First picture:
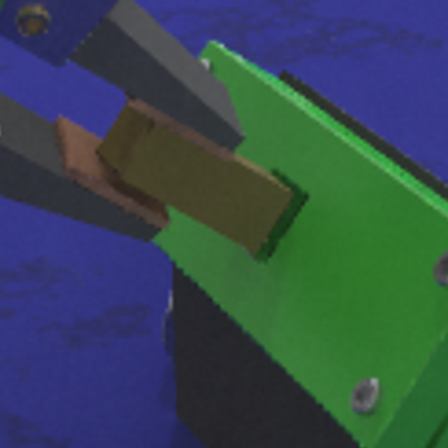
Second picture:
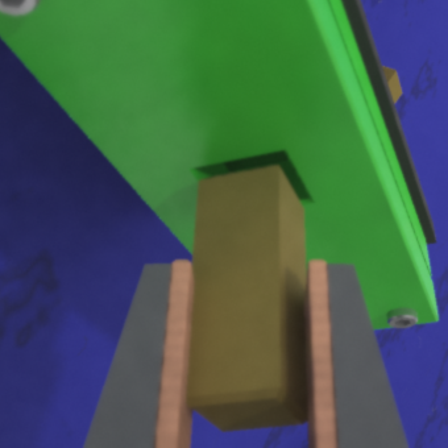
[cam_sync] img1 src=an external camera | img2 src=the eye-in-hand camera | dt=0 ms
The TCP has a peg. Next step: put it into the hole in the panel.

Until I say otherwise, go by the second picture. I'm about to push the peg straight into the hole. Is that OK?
Yes. It's lined up and straight, so slide it straight in.
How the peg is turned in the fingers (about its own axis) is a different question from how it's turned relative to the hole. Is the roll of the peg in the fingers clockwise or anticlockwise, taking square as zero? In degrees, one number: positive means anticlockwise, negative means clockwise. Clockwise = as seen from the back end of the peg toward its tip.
+19
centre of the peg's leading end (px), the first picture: [264, 213]
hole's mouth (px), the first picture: [268, 216]
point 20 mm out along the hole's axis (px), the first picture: [165, 157]
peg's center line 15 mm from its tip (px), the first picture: [186, 169]
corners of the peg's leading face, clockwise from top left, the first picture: [267, 177], [293, 198], [260, 250], [235, 228]
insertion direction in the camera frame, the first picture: [0.79, 0.46, 0.40]
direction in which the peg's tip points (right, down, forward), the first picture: [0.79, 0.46, 0.40]
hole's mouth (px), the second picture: [253, 186]
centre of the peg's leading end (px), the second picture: [252, 190]
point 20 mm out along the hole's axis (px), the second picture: [251, 342]
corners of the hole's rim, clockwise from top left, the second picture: [193, 170], [283, 152], [310, 201], [227, 216]
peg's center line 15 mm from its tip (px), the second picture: [250, 304]
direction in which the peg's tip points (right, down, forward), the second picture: [0.01, -0.74, 0.67]
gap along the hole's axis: 0.8 mm
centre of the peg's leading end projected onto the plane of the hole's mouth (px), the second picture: [252, 185]
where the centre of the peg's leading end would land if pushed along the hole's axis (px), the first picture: [268, 215]
